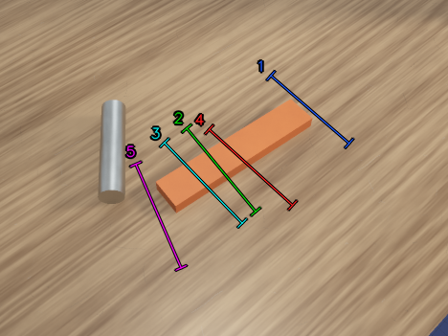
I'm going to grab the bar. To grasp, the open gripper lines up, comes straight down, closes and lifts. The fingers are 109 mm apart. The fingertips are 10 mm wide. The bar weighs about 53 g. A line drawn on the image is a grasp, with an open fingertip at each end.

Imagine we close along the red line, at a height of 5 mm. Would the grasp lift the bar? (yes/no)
yes
